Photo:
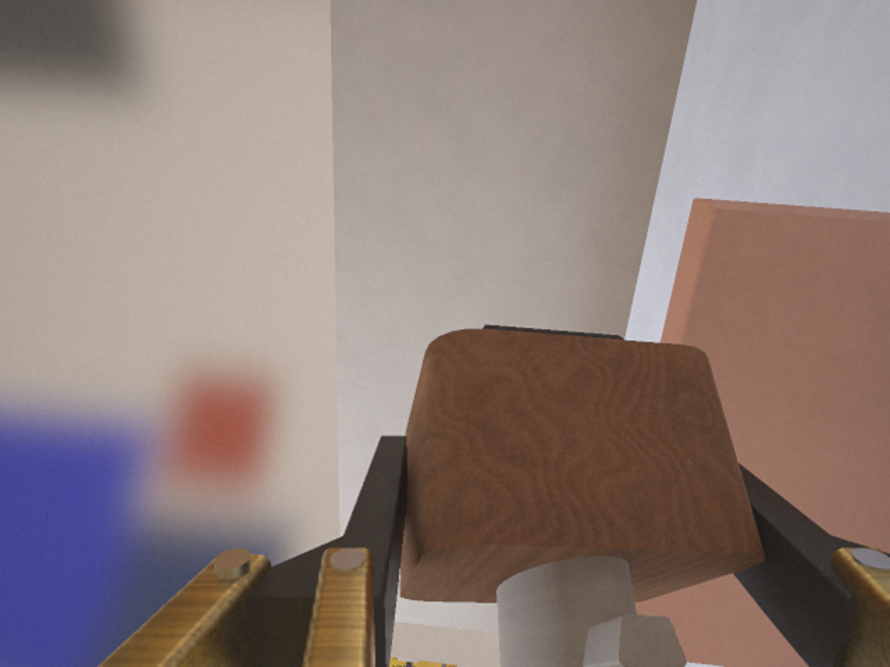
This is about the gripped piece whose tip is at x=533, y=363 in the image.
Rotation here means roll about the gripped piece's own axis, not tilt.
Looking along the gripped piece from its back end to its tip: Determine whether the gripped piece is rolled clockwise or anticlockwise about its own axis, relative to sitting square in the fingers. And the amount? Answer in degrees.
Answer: Clockwise, 8°
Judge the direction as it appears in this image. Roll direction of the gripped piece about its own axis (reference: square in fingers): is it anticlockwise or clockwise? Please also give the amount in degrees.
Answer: Clockwise, 8°
